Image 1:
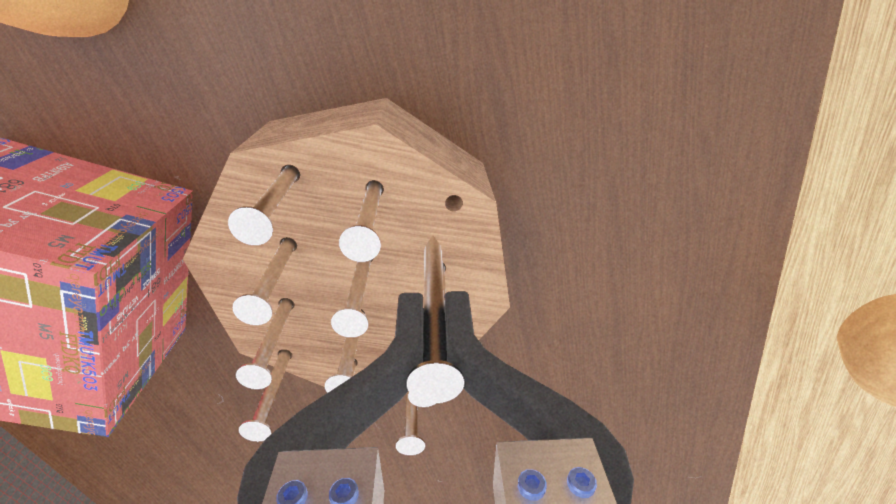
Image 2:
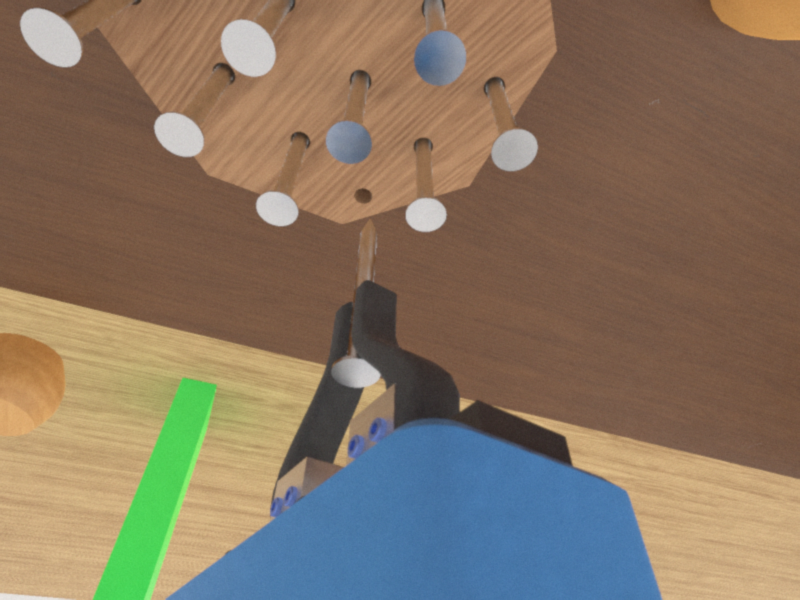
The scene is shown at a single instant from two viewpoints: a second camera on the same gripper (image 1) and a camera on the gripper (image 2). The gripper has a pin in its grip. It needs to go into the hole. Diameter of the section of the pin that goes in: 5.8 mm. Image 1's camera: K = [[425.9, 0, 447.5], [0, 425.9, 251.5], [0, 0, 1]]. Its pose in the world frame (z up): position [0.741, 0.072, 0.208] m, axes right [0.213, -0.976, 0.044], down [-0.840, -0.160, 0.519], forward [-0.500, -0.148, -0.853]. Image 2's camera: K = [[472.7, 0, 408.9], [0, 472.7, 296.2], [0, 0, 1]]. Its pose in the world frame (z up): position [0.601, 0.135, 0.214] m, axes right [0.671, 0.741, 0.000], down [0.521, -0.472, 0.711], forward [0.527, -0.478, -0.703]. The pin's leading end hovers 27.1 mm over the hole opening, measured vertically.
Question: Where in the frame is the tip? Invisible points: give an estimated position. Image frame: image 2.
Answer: x=370, y=219
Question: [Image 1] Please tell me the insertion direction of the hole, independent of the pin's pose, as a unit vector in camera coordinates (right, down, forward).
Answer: [-0.04, -0.52, 0.85]
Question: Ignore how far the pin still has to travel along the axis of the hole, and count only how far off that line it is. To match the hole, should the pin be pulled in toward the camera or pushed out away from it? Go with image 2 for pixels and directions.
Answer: Pushed out
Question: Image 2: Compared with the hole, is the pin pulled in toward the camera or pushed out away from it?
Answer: Pulled in
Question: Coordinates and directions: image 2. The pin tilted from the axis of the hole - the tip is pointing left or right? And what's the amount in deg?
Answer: 0°
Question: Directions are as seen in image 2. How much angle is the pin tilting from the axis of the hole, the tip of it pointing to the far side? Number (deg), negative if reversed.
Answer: 0
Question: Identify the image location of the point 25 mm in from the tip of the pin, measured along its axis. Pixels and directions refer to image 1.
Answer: x=433, y=275
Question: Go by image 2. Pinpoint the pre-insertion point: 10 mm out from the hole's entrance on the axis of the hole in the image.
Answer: x=361, y=210
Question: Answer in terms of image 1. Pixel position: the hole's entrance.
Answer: x=453, y=203
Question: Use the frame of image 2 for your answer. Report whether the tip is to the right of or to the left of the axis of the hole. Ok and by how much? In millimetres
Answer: 3.7 mm right
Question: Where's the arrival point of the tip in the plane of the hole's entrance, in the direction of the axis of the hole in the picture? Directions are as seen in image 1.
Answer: x=432, y=204
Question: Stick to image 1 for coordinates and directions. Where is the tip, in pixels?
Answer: x=433, y=236
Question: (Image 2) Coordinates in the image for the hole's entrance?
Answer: x=363, y=196
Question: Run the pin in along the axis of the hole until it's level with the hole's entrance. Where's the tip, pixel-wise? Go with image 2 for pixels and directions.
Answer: x=374, y=179
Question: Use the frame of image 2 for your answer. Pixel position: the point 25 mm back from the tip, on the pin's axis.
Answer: x=366, y=265
